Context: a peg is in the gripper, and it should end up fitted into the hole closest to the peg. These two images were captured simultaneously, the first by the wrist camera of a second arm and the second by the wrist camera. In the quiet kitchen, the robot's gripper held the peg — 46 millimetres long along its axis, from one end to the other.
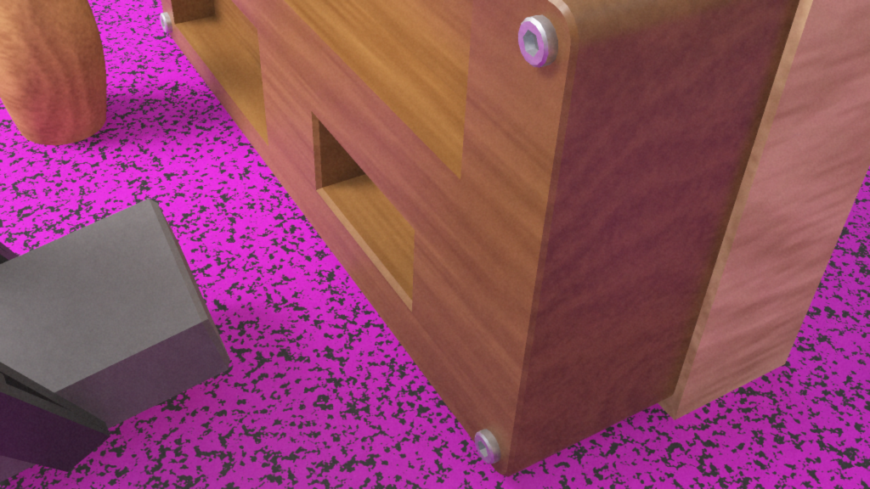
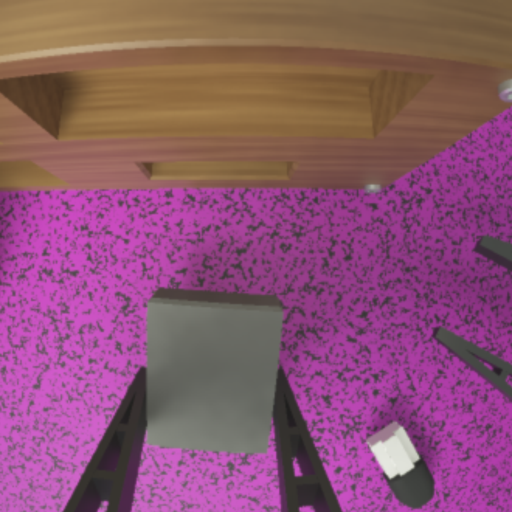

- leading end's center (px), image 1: [192, 277]
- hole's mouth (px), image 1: [359, 207]
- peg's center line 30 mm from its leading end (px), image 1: [28, 354]
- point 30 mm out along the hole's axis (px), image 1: [206, 257]
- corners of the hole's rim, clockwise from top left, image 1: [313, 117], [411, 230], [409, 305], [317, 189]
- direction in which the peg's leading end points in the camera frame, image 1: [0.88, -0.43, 0.20]
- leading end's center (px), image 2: [216, 296]
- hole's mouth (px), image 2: [218, 171]
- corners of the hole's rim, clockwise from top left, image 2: [138, 163], [295, 162], [287, 179], [151, 179]
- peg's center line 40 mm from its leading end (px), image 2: [208, 424]
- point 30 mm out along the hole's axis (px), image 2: [217, 285]
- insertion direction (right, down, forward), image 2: [0.00, -0.99, 0.14]
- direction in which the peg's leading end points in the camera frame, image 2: [0.07, -0.99, -0.08]
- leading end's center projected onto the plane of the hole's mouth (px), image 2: [216, 174]
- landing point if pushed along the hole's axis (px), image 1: [358, 222]

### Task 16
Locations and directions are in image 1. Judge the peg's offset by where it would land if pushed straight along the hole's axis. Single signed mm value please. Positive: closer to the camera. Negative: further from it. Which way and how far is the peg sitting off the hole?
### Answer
-3.0

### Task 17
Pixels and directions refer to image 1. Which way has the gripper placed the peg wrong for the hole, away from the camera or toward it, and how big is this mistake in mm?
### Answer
Away from the camera, 3.0 mm.

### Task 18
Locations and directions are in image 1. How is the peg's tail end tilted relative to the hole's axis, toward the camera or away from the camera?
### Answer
away

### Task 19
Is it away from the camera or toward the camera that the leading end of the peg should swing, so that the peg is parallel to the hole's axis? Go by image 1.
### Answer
away

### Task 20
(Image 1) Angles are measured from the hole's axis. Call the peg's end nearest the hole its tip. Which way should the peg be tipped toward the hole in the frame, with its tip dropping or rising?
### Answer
dropping

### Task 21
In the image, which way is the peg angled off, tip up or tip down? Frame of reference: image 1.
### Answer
Tip up

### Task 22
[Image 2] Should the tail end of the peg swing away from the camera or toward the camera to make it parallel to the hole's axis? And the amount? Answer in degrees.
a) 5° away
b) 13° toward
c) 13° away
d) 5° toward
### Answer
b

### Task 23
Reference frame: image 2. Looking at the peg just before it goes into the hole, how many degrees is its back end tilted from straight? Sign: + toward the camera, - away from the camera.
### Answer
-13°
